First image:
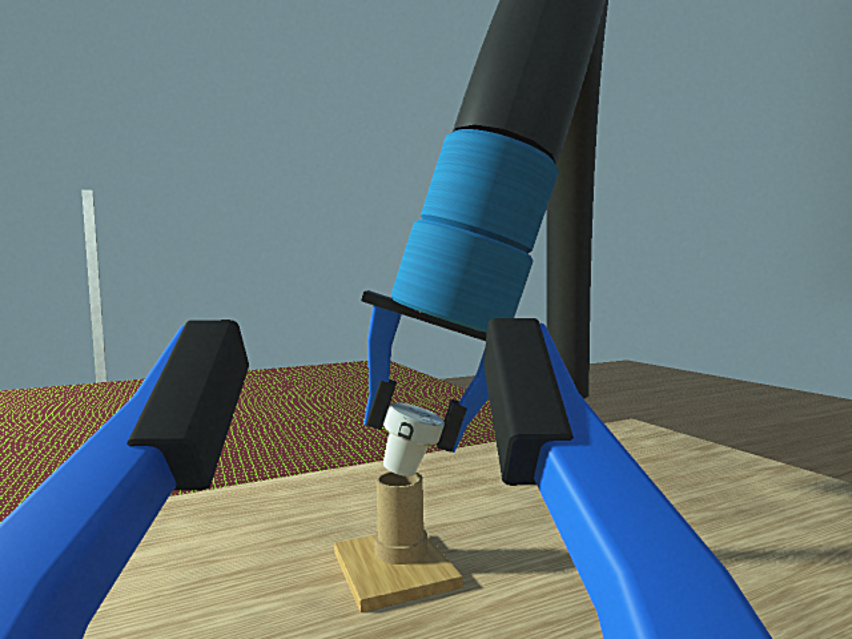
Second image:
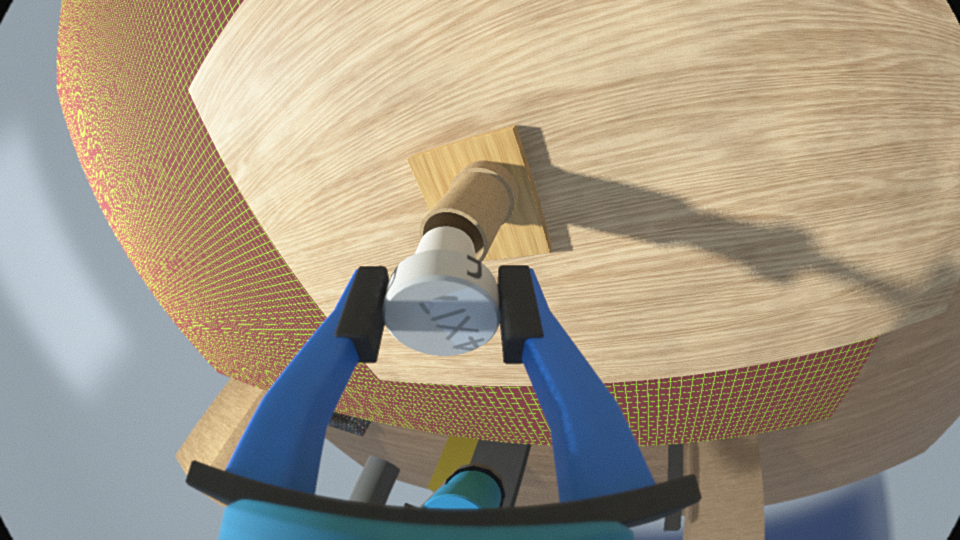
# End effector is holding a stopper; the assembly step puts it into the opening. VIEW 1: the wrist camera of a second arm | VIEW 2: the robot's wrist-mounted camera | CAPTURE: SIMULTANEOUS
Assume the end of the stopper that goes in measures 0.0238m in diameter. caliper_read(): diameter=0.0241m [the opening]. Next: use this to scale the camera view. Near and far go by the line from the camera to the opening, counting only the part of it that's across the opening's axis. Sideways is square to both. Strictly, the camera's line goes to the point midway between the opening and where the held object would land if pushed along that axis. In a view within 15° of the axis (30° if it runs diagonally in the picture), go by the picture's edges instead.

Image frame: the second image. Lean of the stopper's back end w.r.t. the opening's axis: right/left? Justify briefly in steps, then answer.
Leading end at [446, 249]
30 mm back along its center line: [441, 311]
If it were straight, that would be at [408, 307]
The difference has a component of 29.5 px right
At about 3.45 px/mm, that's 29.5 / 3.45 = 8.6 mm
Its back end leans asin(8.6 / 30) = 17° that way, so its leading end points left
=> Right
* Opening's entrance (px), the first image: [399, 478]
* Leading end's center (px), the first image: [399, 468]
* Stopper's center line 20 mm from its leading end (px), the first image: [409, 436]
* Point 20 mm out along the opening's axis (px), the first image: [398, 444]
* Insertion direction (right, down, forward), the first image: [0.02, 1.00, 0.09]
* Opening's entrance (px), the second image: [452, 240]
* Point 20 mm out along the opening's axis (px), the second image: [430, 273]
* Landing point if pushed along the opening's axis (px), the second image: [452, 240]
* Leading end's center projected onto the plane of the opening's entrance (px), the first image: [399, 478]
